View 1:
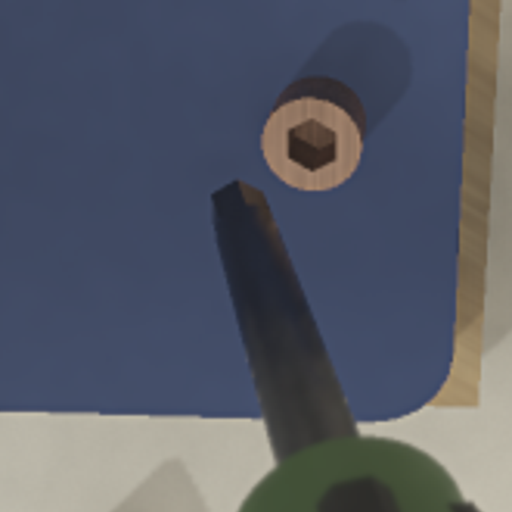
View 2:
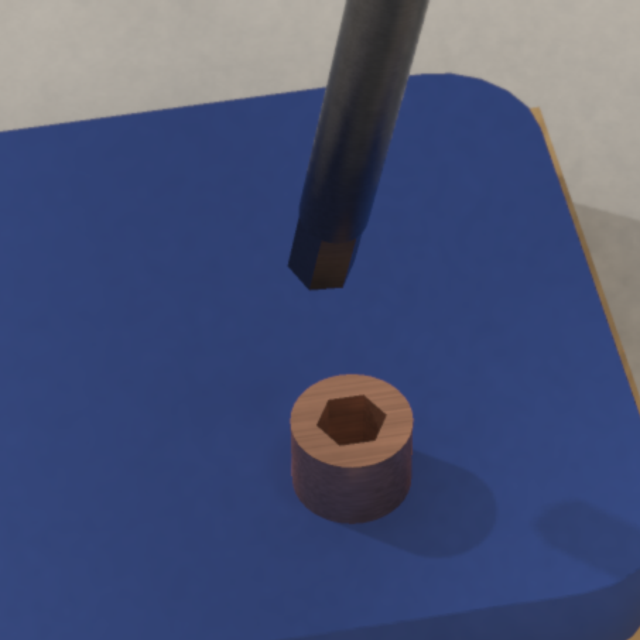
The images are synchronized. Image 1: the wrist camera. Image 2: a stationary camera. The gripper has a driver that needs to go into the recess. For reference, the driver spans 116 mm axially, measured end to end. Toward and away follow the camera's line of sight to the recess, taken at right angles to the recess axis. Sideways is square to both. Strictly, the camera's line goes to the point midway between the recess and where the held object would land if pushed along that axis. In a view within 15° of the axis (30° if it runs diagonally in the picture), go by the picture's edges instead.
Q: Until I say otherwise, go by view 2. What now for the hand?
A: Swing the driver's back end 8° to the left and 14° further from the camera, pivoting on its leading end. Move the driver 3.0 mm to the right and 6.5 mm nearer to the camera. Then push it straight in.
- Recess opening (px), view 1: (311, 145)
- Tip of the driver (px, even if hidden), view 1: (237, 205)
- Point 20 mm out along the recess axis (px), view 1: (292, 207)
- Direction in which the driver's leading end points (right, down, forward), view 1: [-0.32, -0.32, 0.89]
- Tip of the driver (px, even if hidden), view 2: (320, 265)
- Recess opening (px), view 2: (351, 420)
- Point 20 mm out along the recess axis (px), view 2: (351, 284)
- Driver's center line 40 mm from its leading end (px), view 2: (380, 28)
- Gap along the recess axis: 16.1 mm
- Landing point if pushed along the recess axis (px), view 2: (322, 373)
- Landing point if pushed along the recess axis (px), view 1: (257, 155)

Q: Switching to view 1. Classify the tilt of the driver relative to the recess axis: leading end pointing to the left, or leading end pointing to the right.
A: Left

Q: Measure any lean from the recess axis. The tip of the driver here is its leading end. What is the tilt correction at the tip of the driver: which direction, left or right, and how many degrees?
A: Right, 12°

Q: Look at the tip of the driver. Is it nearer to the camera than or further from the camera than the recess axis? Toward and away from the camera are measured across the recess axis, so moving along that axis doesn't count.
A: Further
